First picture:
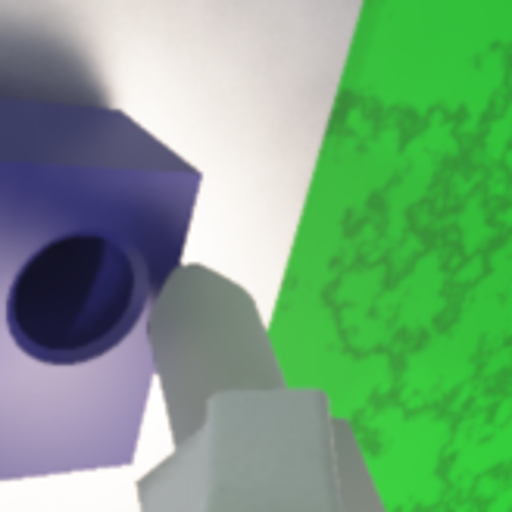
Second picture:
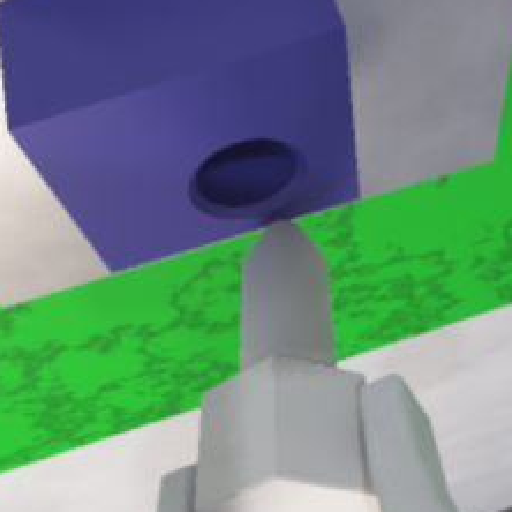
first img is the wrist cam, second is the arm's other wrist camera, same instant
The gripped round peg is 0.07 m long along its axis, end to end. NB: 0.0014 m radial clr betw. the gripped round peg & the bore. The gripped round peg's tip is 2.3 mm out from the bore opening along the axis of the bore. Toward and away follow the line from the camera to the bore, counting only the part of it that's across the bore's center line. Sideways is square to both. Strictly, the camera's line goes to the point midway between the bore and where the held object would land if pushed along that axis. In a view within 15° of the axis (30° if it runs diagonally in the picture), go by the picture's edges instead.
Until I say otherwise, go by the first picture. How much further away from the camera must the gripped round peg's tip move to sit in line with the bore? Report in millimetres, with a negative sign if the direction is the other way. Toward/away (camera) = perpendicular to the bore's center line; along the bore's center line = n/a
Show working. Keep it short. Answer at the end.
The first picture: tip at [191, 282], bore at [80, 299]
The second picture: tip at [283, 234], bore at [248, 181]
Let g be the gap along the axis, d the offset away from the first picture's camera, and s the offset to the right in the first picture
s ≈ 15.3 mm
In the first picture it looks 9.7 mm out along the axis: 0.6 g + 0.8 d - 0.06 s = 9.7
In the second picture it looks 4.3 mm across the axis (right is positive): -0.64 d + 0.77 s = 4.3
Solving: g = 2.1 mm, d = 11.7 mm
Final answer: -11.7
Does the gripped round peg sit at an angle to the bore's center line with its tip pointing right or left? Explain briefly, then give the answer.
Tip at [191, 282]
20 mm back along its center line: [213, 358]
If it were straight, that would be at [252, 340]
The difference has a component of 40.2 px left
At about 6.45 px/mm, that's 40.2 / 6.45 = 6.2 mm
Its rear end leans asin(6.2 / 20) = 18° that way, so its tip points right
Final answer: right
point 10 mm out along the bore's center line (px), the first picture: [105, 329]
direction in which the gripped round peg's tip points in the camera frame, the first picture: [-0.21, -0.64, 0.73]
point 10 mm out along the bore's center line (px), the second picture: [260, 221]
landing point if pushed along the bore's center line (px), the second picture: [281, 225]
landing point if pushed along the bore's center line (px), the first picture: [185, 276]
